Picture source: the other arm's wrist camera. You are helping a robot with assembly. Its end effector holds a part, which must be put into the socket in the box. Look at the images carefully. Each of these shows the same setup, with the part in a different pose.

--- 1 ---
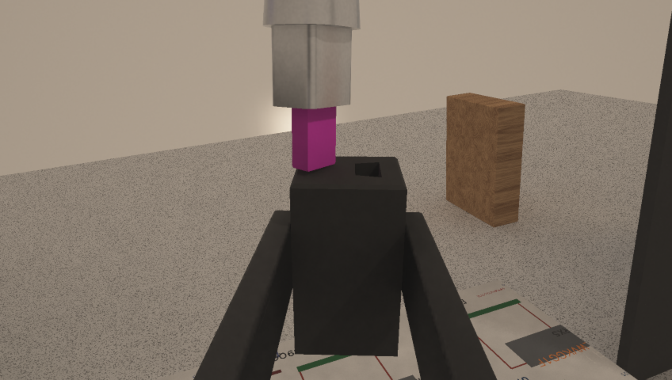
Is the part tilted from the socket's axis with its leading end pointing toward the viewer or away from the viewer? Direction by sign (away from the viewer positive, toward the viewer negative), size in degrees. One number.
-5
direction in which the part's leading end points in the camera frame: [-0.01, 0.97, 0.26]
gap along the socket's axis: 0.001 m

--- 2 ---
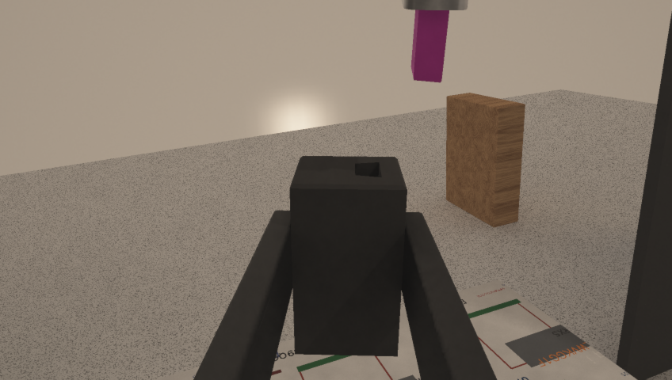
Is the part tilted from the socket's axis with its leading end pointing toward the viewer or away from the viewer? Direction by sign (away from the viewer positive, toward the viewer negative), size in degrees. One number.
9
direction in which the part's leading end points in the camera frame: [0.00, 0.87, 0.50]
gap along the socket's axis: 0.023 m

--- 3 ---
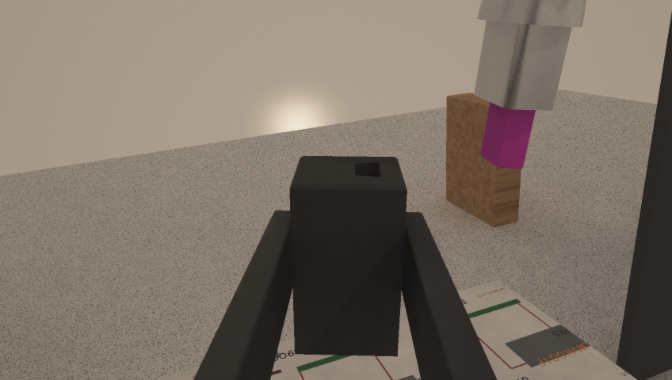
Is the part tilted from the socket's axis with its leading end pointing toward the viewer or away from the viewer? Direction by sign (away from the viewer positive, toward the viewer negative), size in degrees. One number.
1
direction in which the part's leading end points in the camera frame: [-0.06, 0.93, 0.37]
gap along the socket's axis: 0.002 m

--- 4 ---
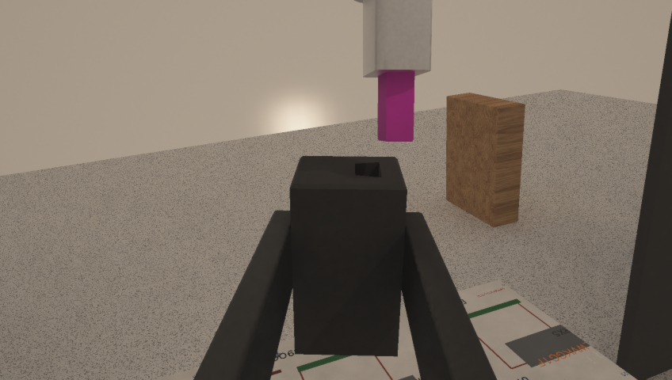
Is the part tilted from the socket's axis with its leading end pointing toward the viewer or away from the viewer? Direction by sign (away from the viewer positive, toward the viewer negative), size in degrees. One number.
-12
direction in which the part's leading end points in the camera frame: [0.01, 0.99, 0.14]
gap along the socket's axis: 0.009 m
